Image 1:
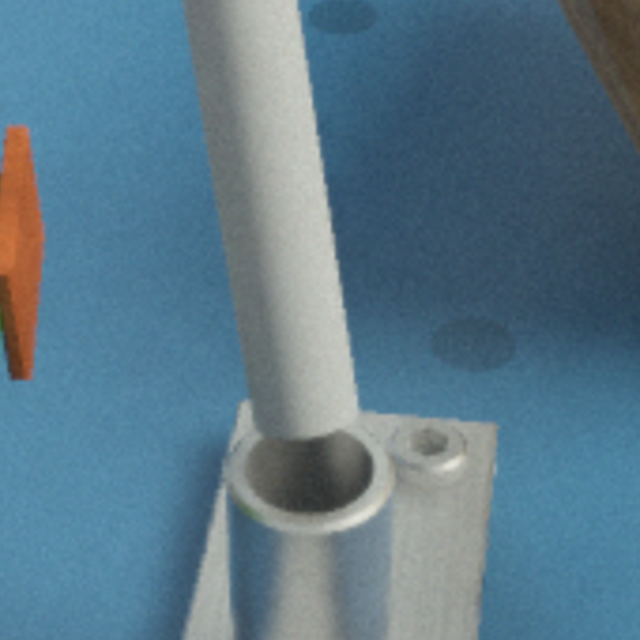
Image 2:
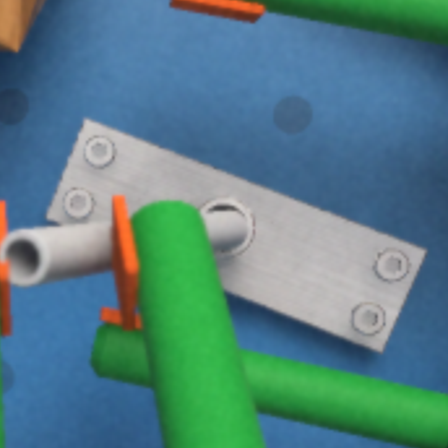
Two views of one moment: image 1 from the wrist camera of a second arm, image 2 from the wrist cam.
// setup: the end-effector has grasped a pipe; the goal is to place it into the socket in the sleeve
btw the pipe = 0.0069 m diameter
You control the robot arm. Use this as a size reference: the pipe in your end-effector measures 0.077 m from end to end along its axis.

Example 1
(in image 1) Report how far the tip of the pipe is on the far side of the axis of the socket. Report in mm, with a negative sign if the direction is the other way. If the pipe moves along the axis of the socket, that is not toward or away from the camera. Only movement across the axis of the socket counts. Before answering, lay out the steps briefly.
Tip at x=306, y=417, socket at x=309, y=468
Gap along the axis ≈ 5.3 mm
Pushed straight in, it lands at x=306, y=476
Its miss has a component of 8.0 px toward the camera
Scale that way ≈ 10.51 px/mm
Offset = 8.0 / 10.51 = 0.8 mm
=> -0.8

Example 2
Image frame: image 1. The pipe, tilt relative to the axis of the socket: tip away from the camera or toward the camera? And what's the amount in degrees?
Toward, 20 degrees

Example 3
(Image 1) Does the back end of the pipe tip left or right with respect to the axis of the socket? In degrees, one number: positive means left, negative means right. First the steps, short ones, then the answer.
Tip at x=306, y=417
20 mm back along its center line: x=258, y=121
If it were straight, that would be at x=304, y=167
The difference has a component of 47.1 px left
At about 16.58 px/mm, that's 47.1 / 16.58 = 2.8 mm
Its back end leans asin(2.8 / 20) = 8° that way, so its tip points right
=> 8

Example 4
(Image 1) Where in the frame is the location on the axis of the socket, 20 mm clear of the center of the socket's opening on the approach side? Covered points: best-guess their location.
x=308, y=230

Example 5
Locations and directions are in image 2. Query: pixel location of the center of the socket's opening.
x=223, y=228

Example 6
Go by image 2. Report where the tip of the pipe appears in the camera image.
x=229, y=229

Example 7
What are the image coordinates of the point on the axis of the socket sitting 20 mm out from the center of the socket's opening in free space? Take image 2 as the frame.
x=230, y=226

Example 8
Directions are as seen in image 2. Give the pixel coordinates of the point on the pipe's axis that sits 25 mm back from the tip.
x=178, y=236

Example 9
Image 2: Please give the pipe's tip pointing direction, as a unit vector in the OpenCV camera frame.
[0.52, -0.10, 0.85]

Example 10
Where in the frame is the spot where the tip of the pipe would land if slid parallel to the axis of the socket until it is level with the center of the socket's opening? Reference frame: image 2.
x=227, y=230
